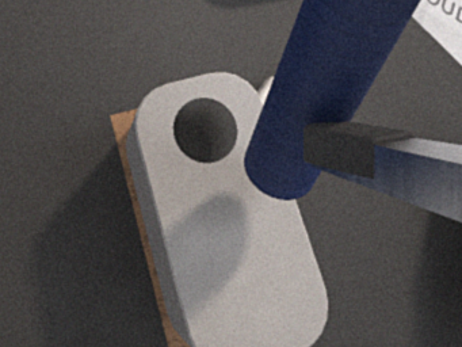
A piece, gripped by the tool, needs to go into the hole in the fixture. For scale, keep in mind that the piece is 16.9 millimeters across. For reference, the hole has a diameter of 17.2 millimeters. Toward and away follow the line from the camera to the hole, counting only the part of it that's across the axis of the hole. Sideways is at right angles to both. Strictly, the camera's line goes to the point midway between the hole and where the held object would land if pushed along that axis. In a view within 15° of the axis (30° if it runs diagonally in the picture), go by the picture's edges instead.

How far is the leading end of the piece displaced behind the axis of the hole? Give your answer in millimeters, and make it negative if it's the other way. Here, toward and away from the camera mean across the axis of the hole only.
7
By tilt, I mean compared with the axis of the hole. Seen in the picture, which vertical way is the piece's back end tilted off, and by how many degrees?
Up, 21°
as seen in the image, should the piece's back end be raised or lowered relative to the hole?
it should be lowered.
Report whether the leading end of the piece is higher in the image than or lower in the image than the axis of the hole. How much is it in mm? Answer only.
17 mm lower
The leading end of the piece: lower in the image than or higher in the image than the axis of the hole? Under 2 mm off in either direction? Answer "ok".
Lower
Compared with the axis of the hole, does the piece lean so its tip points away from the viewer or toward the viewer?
Toward
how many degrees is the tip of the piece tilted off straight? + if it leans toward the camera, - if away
+12°
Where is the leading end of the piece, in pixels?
[279, 166]
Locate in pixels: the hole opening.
[205, 129]
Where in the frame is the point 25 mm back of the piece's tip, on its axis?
[310, 101]
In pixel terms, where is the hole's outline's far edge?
[232, 114]
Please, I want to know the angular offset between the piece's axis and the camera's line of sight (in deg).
35
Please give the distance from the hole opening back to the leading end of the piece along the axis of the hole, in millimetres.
15
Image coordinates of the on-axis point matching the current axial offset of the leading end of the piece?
[218, 118]
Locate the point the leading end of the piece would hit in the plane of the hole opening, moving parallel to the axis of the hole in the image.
[260, 173]
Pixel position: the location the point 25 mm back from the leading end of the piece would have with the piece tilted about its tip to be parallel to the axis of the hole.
[321, 151]
